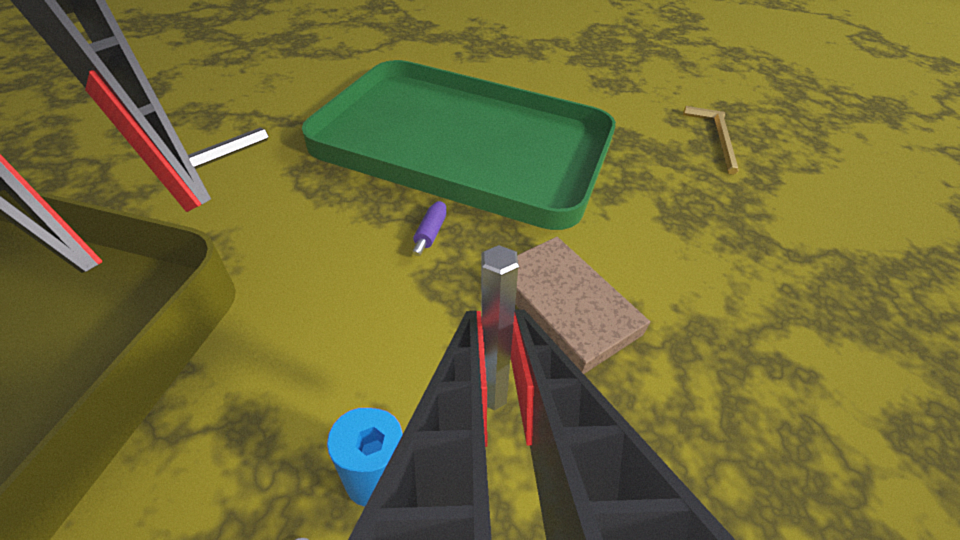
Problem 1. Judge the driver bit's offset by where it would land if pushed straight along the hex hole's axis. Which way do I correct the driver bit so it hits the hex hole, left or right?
left
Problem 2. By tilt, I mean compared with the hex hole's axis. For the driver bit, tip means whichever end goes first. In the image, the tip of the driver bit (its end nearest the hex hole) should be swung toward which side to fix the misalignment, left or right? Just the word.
left
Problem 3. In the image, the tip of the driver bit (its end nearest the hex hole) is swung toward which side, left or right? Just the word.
right
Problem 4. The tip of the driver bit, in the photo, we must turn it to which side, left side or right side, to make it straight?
left
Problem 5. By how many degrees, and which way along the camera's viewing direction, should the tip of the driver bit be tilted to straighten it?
2° away from the camera
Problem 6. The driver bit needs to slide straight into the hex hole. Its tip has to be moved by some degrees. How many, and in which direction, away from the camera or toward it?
2 degrees, away from the camera.
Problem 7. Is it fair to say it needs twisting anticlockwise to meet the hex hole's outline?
No
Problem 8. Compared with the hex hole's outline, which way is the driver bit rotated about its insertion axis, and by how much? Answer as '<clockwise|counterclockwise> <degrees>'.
counterclockwise 8
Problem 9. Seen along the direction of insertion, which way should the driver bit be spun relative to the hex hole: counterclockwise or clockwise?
It should be spun clockwise.
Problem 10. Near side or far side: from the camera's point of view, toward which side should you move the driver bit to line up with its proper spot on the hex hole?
Near side
